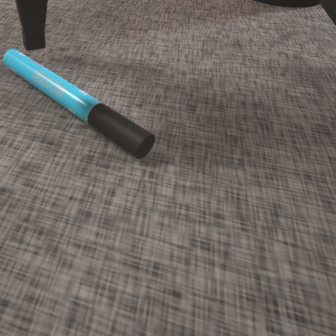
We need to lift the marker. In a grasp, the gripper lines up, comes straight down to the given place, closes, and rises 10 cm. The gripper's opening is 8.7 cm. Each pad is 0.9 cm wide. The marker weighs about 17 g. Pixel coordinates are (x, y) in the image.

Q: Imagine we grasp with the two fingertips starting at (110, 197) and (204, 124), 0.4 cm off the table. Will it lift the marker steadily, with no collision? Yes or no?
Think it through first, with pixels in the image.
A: Way in: clear.
Between the pads: nothing. They close 0.5 cm to the side of it.
Answer: No
